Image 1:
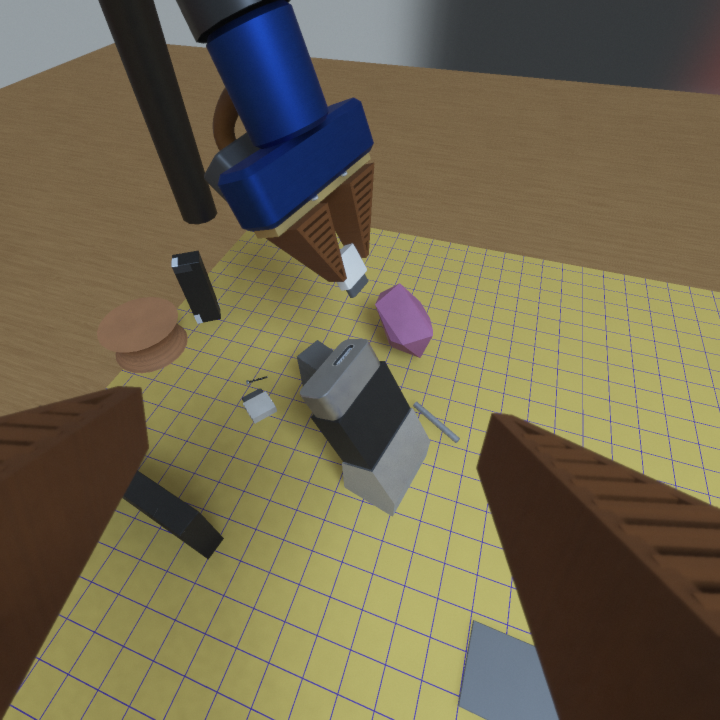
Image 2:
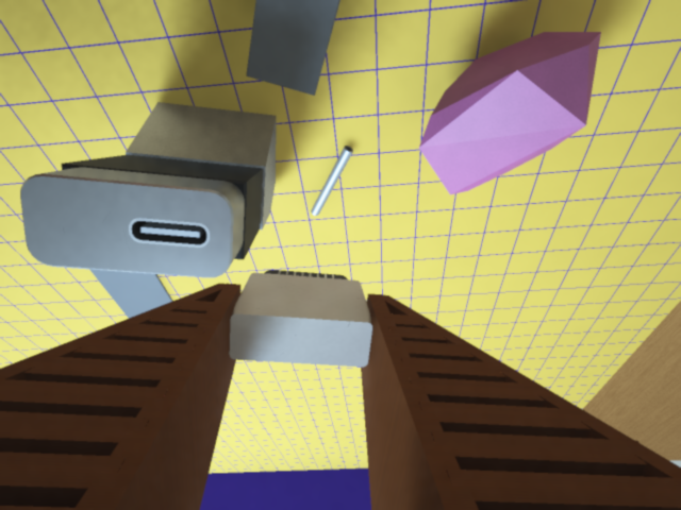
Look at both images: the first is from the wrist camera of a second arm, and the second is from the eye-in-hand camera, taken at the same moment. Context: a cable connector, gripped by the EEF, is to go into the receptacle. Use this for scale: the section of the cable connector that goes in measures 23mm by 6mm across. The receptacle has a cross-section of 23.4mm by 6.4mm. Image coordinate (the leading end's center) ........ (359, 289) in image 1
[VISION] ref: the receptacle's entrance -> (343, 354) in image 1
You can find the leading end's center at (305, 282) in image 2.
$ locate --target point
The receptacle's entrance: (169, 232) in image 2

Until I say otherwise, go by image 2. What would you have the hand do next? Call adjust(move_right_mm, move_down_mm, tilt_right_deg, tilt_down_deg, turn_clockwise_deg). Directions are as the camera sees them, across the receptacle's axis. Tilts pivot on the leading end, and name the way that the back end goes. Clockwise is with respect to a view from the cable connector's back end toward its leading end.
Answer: adjust(-43.8, -7.0, 1, 1, 0)
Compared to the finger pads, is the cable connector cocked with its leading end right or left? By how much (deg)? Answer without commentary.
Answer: 0°
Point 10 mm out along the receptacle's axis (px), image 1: (337, 344)
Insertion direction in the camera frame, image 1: [0.44, 0.75, 0.50]
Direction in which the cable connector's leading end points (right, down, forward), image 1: [0.47, 0.73, 0.49]
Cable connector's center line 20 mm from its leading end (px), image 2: (303, 314)
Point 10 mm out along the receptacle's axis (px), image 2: (158, 241)
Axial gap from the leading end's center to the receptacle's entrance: 28.9 mm
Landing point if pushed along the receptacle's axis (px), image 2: (306, 251)
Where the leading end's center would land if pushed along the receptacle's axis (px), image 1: (375, 319)
